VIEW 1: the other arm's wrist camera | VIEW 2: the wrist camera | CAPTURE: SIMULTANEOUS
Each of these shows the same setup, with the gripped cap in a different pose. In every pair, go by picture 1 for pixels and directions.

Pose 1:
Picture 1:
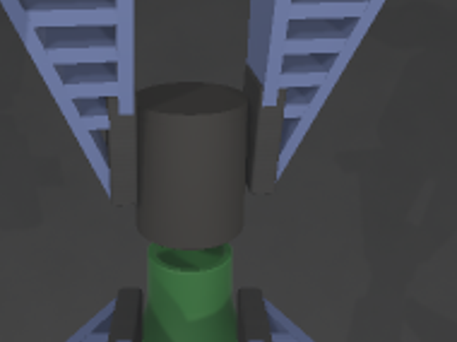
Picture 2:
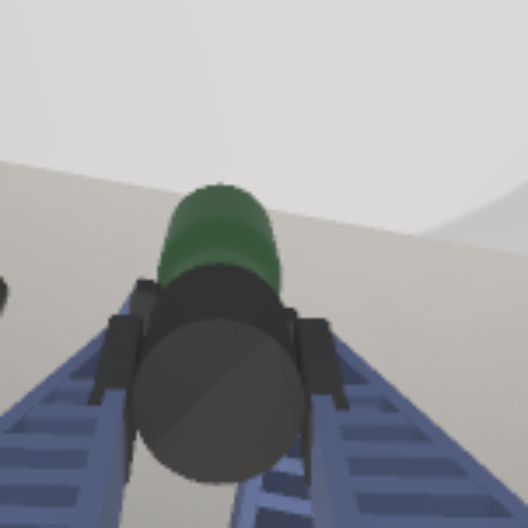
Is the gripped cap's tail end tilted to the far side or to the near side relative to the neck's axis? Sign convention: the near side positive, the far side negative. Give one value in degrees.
0

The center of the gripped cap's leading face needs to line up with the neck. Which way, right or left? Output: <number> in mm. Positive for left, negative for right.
0

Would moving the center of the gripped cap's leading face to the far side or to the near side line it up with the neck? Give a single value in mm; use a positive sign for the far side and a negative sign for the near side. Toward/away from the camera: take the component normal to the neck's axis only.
0

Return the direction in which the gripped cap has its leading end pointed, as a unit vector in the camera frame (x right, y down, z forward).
[0.00, 0.94, 0.34]

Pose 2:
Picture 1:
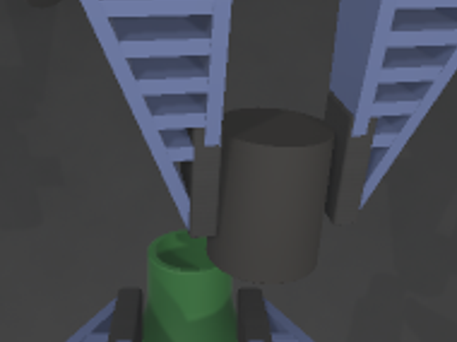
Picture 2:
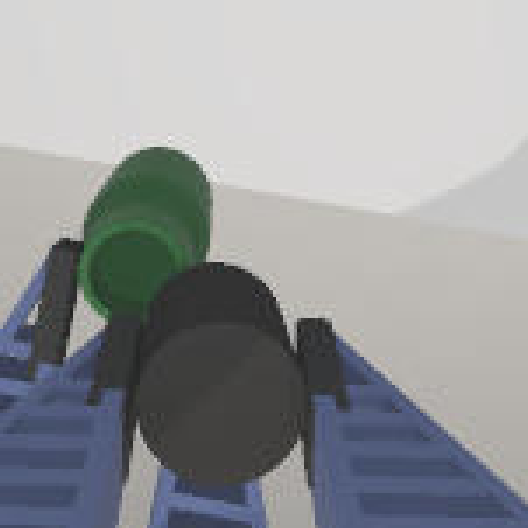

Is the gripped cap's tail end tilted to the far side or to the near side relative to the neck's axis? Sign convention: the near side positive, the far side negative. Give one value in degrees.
0

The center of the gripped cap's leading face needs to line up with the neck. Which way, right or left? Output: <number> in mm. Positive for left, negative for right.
+16

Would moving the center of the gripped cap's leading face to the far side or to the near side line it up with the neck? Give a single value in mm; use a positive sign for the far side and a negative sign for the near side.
+5

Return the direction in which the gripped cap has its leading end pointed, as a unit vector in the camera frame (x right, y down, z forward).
[-0.05, 0.94, 0.33]

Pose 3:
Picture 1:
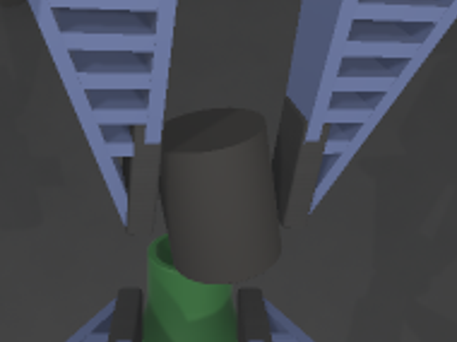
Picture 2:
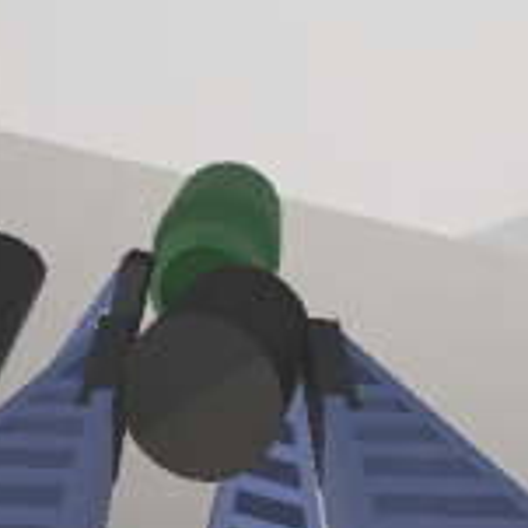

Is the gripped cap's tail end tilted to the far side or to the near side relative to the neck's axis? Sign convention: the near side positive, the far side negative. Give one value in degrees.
+1

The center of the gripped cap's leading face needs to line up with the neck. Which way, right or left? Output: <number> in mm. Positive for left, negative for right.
+8

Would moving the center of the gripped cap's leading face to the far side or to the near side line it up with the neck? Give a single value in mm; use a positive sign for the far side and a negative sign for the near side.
+4

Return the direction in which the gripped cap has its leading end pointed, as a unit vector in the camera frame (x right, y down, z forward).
[0.16, 0.92, 0.35]

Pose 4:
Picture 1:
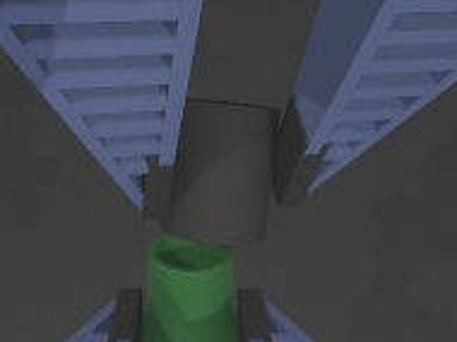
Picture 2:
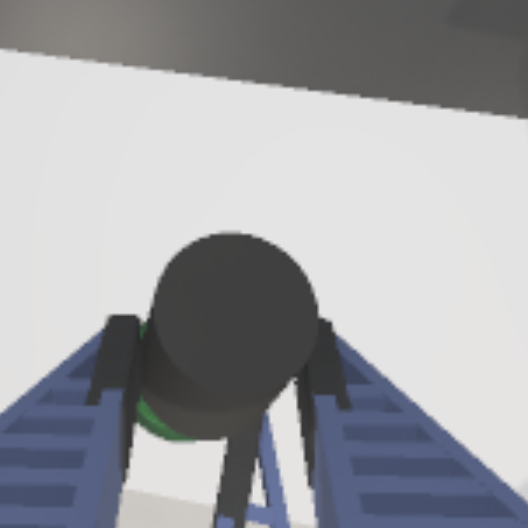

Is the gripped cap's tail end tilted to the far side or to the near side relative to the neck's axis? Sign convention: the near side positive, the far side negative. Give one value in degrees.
-15

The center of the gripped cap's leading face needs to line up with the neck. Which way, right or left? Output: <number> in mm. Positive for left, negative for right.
+5

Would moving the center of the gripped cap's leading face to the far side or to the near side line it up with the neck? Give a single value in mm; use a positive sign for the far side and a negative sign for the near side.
-1

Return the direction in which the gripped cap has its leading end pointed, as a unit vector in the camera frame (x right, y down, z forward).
[-0.11, 0.99, 0.08]

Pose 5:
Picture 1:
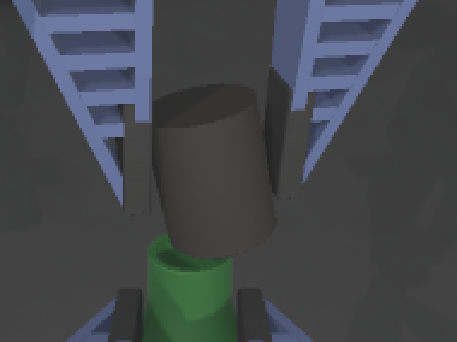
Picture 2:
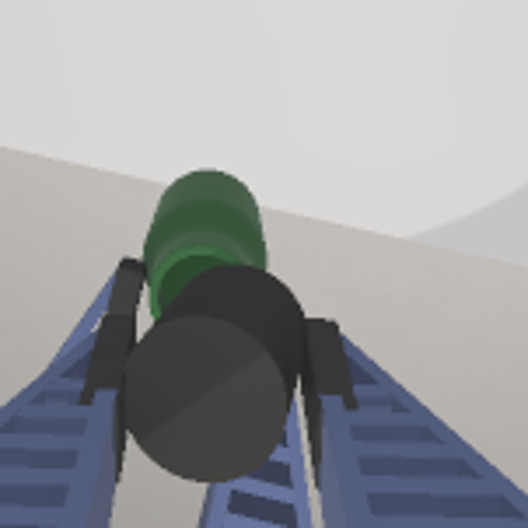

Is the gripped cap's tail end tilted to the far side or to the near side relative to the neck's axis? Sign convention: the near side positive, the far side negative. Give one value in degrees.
+2

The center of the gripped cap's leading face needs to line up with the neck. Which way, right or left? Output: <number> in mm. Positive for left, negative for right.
+7

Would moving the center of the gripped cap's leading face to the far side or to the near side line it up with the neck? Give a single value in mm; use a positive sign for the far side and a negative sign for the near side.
+2

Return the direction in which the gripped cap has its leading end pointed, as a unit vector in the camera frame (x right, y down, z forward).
[0.19, 0.91, 0.37]

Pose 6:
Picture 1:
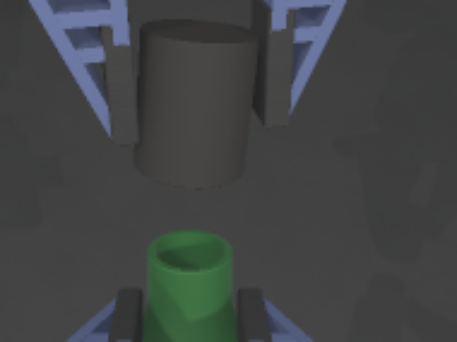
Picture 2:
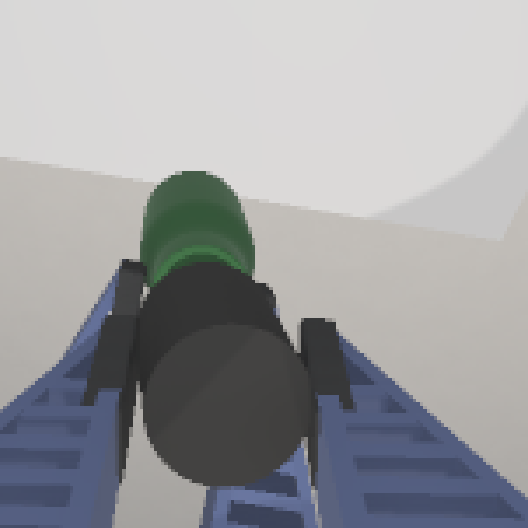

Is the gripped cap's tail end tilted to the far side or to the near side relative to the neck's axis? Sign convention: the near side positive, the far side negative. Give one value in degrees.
0

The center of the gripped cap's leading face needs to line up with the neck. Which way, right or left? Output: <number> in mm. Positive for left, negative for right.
0

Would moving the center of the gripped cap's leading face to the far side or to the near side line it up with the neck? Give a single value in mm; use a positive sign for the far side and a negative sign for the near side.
0

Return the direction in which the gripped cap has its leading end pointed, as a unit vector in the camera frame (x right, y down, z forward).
[-0.08, 0.94, 0.34]
